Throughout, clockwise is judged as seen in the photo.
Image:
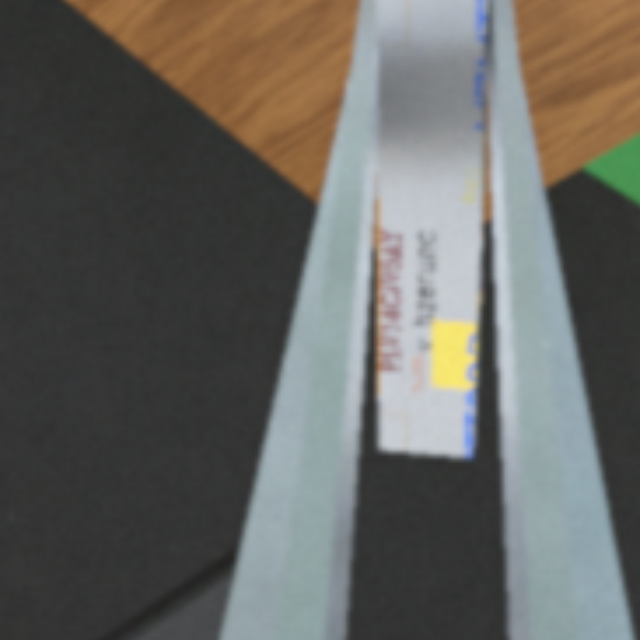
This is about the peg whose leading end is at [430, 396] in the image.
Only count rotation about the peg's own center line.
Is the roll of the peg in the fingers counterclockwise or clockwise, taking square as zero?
Clockwise
